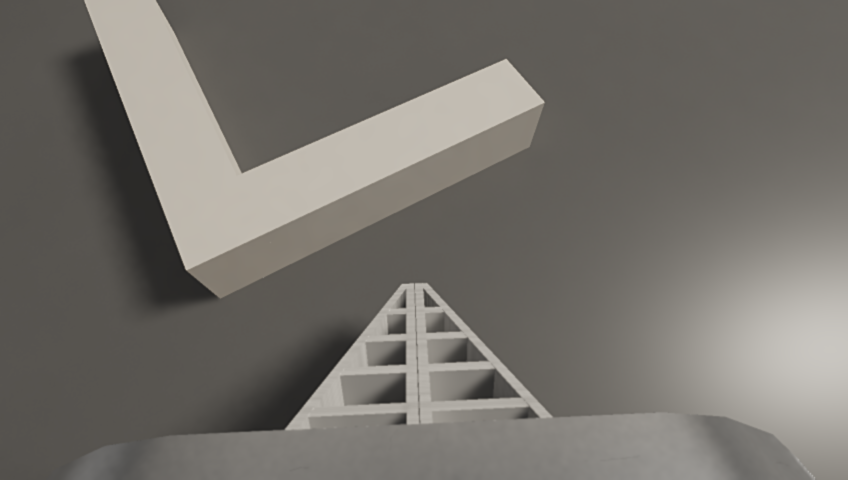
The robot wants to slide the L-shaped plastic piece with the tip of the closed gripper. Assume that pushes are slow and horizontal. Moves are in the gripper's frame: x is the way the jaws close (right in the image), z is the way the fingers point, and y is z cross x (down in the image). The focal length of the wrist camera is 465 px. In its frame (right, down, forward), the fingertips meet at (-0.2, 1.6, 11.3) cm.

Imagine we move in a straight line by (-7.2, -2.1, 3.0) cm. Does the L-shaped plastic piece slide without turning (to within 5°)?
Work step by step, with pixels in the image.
The push goes from (415, 303) to (146, 185).
In the image, it goes mostly left.
The center of mass is at (273, 139). Projected to the push's height, it's at (267, 127).
The push's line passes below the center of mass.
Pushing left, below the center of mass, turns it clockwise.
Answer: No
